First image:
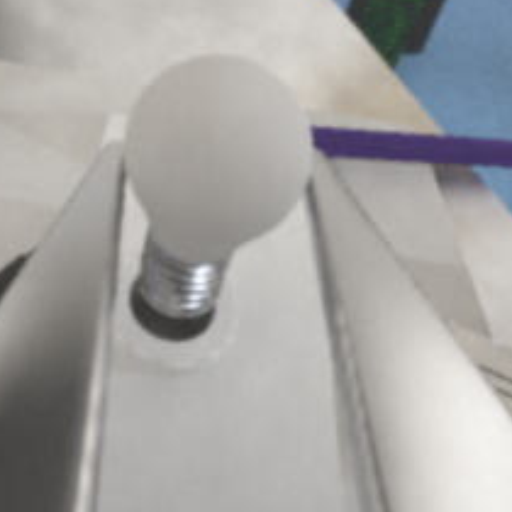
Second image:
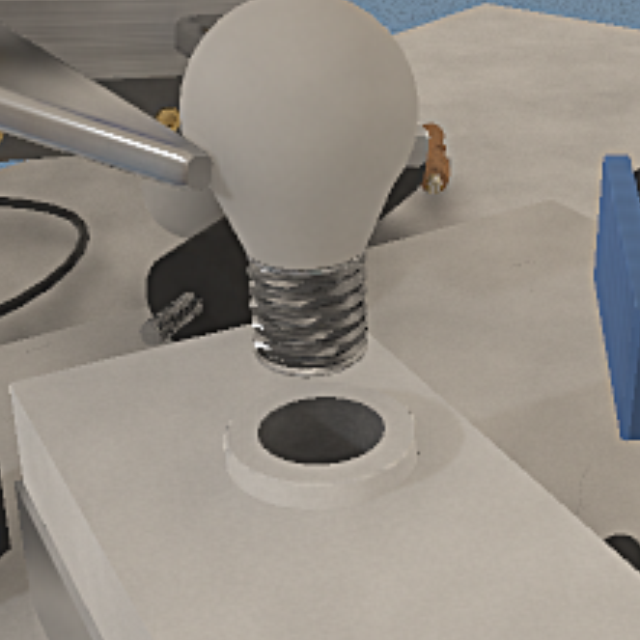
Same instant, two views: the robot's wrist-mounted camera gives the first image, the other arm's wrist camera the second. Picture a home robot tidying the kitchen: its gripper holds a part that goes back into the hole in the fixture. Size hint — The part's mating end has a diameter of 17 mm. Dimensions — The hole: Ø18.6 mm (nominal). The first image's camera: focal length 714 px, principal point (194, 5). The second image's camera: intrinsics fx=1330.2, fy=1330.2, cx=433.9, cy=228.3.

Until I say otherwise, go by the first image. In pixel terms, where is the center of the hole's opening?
(172, 300)
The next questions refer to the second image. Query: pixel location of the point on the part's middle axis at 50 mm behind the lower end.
(295, 12)
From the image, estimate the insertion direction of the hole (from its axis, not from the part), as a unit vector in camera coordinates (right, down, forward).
[0.00, 0.92, 0.40]
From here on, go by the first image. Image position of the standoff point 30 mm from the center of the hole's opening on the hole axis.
(200, 203)
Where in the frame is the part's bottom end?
(178, 280)
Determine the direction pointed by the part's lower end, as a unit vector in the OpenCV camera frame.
[-0.19, 0.82, 0.54]
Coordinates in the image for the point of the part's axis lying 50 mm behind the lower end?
(235, 87)
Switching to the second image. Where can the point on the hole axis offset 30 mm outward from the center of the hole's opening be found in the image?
(314, 241)
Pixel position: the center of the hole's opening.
(321, 429)
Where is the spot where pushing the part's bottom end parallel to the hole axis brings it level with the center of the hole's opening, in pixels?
(313, 418)
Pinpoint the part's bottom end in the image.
(310, 350)
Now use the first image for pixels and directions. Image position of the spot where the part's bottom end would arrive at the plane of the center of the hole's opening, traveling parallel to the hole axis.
(169, 314)
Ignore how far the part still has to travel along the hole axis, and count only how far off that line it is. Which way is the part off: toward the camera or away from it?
Toward the camera, 3.5 mm.
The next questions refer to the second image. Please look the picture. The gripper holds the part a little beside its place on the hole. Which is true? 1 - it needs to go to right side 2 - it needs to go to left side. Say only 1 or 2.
1
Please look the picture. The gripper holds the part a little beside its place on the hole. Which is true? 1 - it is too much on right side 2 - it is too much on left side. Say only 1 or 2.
2
